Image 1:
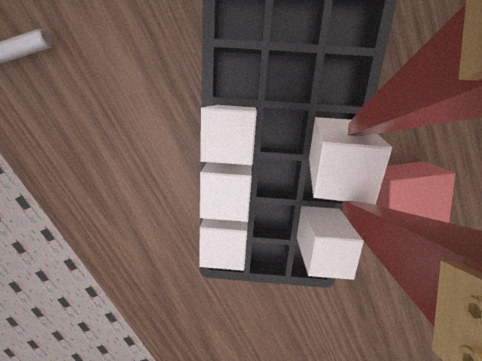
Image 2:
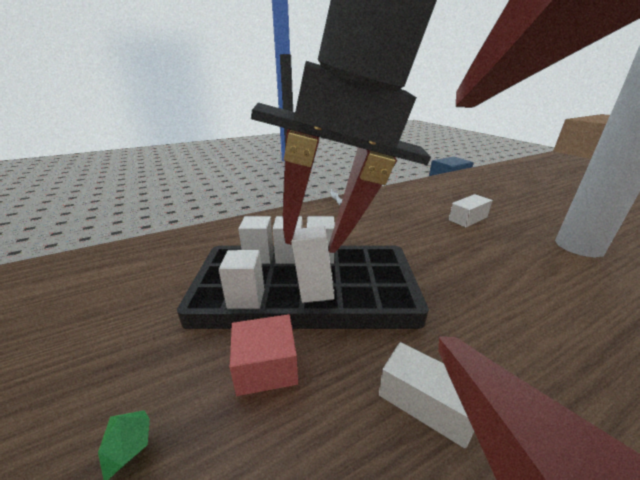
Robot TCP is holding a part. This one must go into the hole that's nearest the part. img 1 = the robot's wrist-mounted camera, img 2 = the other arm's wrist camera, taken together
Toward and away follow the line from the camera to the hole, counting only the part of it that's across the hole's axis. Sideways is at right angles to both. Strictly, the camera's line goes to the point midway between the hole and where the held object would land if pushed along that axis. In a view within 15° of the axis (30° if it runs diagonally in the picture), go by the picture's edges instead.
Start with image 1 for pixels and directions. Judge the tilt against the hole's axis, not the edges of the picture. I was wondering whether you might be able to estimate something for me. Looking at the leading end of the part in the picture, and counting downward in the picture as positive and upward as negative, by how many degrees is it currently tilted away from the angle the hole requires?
-10°
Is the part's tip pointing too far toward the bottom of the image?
No
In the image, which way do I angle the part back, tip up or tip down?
Tip down
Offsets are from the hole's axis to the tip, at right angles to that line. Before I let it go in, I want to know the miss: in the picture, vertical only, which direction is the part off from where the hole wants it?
Down
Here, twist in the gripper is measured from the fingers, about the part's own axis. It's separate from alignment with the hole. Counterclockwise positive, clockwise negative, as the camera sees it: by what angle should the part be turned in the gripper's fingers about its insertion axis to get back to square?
3°
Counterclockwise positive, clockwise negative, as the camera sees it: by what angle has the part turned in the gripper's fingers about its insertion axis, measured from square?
-3°
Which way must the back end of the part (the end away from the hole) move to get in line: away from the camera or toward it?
Away from the camera
